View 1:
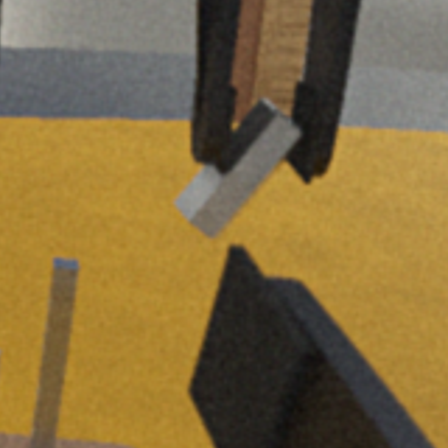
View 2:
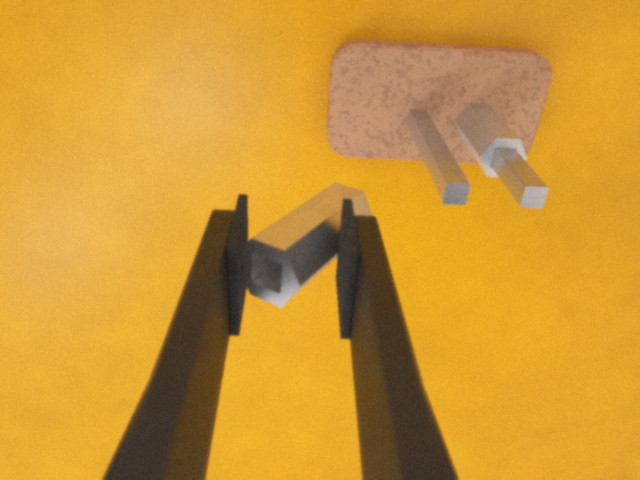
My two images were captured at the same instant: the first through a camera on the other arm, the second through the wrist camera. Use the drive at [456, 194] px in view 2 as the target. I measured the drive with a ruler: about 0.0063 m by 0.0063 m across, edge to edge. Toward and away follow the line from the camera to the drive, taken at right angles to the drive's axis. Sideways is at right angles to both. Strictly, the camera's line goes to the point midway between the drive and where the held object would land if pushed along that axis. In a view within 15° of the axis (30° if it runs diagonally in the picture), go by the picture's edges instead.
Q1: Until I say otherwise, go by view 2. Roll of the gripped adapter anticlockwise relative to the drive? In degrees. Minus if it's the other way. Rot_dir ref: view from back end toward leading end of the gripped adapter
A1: 0
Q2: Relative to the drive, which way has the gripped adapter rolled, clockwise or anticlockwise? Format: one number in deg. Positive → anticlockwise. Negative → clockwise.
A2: 0
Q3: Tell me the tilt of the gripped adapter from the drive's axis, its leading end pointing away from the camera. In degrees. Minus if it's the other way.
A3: +17
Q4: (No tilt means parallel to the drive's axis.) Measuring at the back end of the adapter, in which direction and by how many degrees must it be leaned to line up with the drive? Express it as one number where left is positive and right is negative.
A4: -27°
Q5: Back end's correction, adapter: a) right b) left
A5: a
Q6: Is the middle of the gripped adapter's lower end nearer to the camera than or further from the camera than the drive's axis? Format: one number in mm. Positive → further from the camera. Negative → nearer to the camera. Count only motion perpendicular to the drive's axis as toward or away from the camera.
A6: -14.0
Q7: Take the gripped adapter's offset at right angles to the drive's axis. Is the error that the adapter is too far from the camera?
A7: No
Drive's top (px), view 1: (66, 263)
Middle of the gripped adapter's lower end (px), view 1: (196, 221)
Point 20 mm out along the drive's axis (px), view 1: (74, 185)
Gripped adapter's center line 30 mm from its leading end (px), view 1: (275, 126)
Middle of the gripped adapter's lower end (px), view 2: (346, 210)
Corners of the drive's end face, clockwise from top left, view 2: (446, 182), (470, 183), (465, 205), (442, 204)
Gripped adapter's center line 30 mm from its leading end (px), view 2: (275, 266)
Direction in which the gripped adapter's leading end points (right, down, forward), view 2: [0.49, -0.40, 0.77]
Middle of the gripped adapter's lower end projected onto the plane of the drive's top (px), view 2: (343, 182)
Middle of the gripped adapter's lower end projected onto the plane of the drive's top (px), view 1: (187, 277)
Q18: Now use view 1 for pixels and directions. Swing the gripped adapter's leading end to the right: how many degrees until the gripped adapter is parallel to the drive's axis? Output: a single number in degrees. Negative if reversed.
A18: +31
